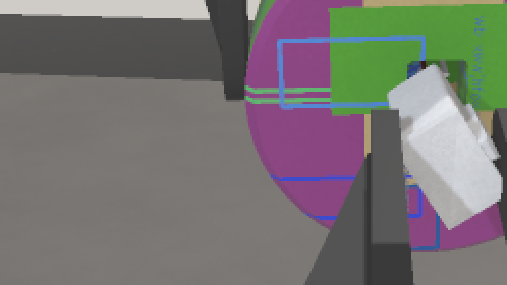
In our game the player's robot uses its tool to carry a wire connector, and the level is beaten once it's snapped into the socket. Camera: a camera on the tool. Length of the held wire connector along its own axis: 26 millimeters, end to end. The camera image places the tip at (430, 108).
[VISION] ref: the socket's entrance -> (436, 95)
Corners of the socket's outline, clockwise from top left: (407, 60), (468, 59), (465, 128), (406, 130)
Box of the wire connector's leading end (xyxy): [384, 61, 475, 153]
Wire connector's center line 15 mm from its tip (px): (442, 142)
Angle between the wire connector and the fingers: 10 degrees
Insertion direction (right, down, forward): [0.00, -0.42, 0.91]
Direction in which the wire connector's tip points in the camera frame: [0.00, -0.27, 0.96]
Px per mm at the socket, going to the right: 6.7
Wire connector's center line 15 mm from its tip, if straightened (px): (441, 158)
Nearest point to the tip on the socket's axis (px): (440, 111)
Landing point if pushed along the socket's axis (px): (426, 92)
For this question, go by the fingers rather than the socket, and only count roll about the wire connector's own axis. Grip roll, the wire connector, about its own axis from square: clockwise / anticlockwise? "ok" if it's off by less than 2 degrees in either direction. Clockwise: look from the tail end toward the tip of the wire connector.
Anticlockwise
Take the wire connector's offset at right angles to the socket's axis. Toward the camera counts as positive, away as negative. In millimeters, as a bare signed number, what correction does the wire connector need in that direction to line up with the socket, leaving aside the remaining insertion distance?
-1
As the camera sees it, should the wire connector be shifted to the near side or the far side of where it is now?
the far side
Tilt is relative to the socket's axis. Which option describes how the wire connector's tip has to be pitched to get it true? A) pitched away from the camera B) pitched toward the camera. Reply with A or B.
B
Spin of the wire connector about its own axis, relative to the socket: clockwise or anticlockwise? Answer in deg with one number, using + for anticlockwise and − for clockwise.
32
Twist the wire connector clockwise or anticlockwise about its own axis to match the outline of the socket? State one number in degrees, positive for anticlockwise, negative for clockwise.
-32
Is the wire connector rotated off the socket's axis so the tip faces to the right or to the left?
Left
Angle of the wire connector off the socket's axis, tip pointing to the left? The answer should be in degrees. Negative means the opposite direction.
2
